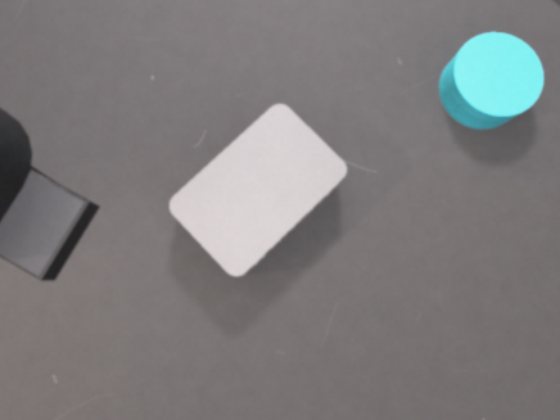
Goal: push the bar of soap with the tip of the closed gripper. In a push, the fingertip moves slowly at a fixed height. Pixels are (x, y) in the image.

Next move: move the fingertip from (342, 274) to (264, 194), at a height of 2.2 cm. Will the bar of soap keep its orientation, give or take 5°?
Yes.
